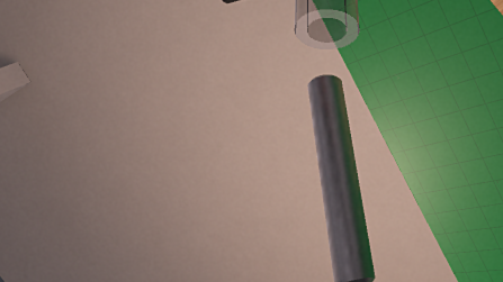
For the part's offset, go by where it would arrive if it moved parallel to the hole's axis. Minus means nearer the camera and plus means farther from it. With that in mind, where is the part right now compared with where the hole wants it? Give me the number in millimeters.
+3.1 mm

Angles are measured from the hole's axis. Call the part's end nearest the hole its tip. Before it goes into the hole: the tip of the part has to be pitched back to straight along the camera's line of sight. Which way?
Away from the lens

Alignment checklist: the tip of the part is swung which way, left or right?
left

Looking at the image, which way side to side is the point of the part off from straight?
Left

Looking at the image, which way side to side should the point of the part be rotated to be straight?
Right
